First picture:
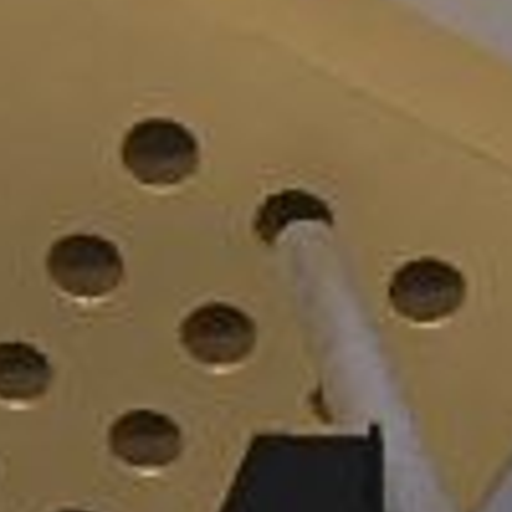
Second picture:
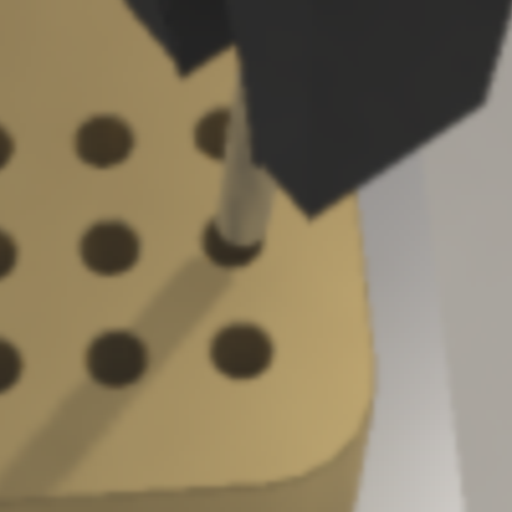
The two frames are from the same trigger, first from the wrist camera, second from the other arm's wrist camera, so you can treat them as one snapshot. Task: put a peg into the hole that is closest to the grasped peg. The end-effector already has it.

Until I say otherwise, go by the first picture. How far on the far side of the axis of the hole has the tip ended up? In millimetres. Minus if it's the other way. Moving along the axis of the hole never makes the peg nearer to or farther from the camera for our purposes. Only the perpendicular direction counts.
-0.4

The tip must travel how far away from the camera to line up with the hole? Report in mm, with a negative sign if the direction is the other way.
0.4

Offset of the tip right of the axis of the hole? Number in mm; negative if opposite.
0.9

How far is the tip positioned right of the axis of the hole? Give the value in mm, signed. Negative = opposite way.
0.9

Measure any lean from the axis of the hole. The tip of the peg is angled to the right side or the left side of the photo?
It is angled to the left side.

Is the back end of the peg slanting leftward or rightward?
It slants rightward.
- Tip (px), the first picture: (306, 247)
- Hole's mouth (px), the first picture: (294, 226)
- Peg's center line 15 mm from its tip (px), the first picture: (349, 360)
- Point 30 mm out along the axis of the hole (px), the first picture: (288, 439)
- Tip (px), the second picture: (242, 220)
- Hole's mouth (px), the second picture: (232, 239)
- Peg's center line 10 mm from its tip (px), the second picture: (250, 177)
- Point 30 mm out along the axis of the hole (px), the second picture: (236, 33)
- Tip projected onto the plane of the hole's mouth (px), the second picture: (241, 244)
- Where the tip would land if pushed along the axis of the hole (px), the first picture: (307, 221)
